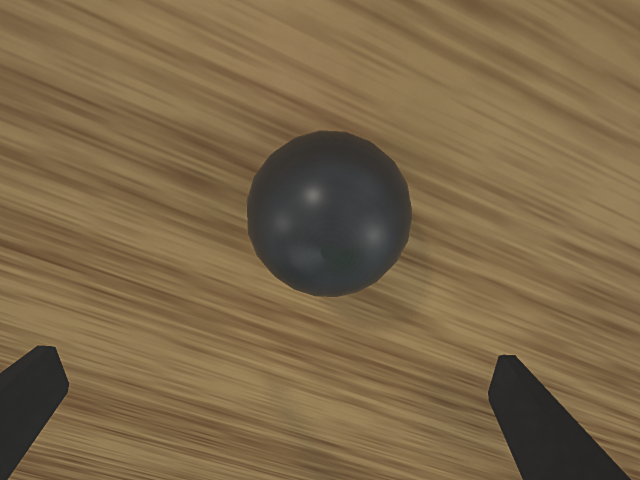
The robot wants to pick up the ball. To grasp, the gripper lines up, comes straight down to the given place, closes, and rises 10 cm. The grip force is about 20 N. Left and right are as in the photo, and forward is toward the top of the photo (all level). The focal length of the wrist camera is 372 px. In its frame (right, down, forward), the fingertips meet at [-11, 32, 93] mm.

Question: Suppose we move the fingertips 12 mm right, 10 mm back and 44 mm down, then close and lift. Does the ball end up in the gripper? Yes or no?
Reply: No

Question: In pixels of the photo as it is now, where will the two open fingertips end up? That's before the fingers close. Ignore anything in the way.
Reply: [178, 296] and [470, 302]

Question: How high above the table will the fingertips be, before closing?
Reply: 33 mm

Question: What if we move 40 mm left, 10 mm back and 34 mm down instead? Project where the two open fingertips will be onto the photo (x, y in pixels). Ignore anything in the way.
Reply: [18, 313] and [330, 319]

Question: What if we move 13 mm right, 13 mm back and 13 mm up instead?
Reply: [101, 449] and [561, 458]
